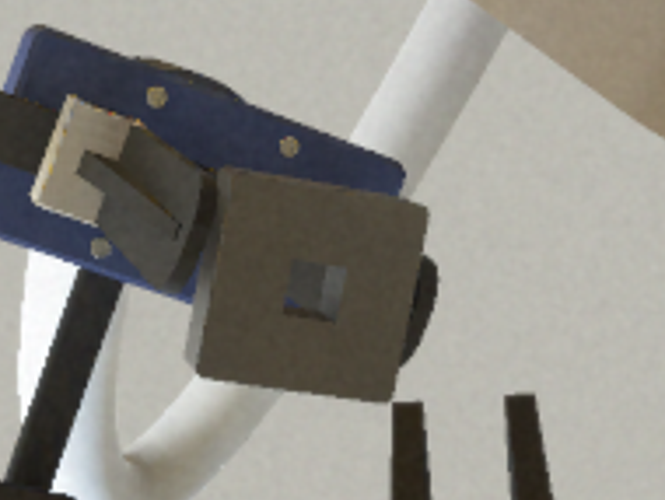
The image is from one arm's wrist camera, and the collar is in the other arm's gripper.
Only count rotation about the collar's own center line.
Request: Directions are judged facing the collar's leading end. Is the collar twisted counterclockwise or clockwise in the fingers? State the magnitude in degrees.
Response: Counterclockwise, 10.0°
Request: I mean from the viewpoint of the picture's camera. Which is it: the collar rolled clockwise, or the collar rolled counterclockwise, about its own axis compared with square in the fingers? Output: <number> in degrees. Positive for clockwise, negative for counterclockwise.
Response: -10.0
